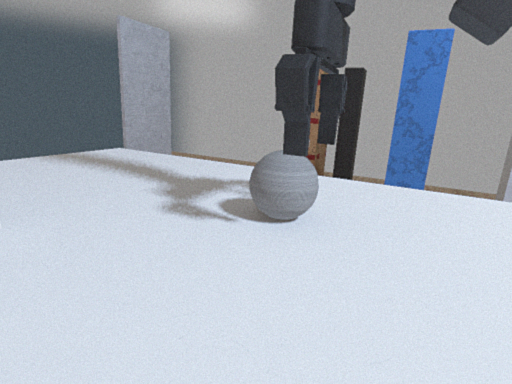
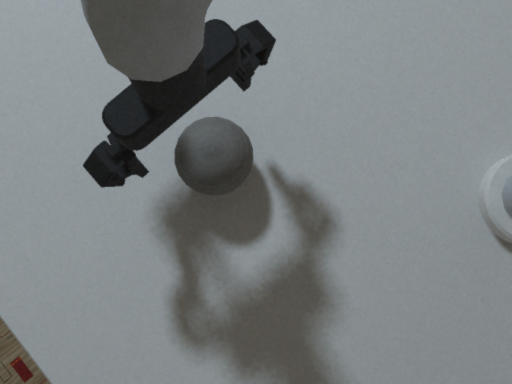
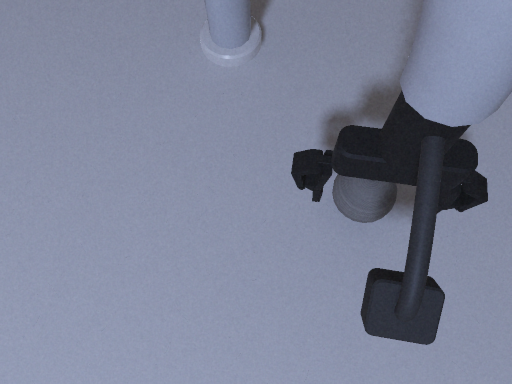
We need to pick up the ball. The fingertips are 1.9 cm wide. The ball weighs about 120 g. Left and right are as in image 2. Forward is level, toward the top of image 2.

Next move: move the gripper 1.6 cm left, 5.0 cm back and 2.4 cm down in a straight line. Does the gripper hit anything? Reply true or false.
true
